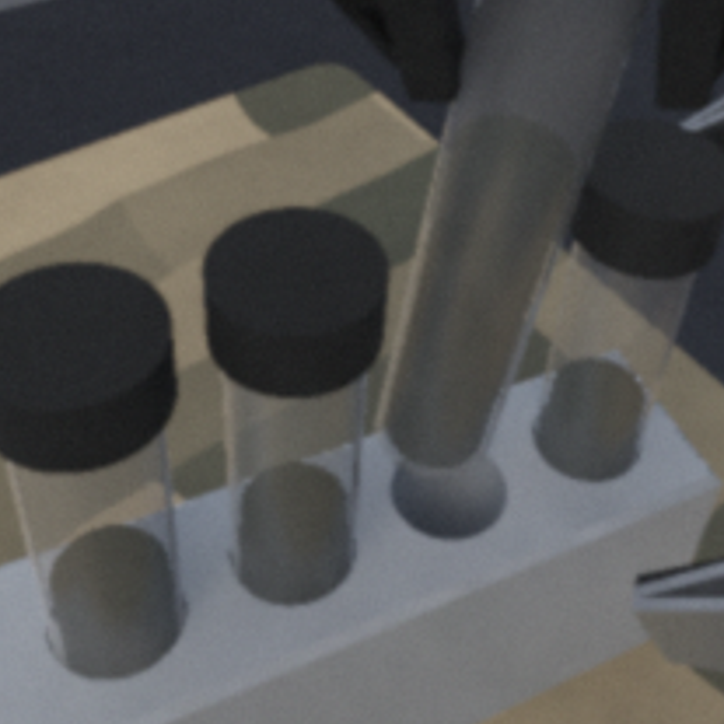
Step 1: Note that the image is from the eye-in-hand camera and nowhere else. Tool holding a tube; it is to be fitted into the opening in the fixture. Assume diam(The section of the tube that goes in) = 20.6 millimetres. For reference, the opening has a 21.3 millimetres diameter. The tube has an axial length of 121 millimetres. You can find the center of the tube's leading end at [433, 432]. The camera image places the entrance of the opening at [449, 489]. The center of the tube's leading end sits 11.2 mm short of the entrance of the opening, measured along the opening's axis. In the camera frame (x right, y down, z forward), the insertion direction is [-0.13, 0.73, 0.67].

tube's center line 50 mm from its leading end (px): [490, 238]
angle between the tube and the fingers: 27 degrees
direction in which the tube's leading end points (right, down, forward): [-0.22, 0.69, 0.69]
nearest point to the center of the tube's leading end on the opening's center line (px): [455, 451]
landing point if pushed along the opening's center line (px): [428, 470]
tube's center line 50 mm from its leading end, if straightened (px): [460, 223]
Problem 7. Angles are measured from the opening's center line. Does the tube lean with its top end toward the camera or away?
toward
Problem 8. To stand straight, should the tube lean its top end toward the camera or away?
away
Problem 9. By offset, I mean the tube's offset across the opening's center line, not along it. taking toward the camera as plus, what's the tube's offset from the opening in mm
-3.5 mm
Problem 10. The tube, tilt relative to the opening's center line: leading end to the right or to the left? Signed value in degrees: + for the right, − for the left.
-5
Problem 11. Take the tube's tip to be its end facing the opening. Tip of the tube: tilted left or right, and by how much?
Left by 5°
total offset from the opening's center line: 5.5 mm
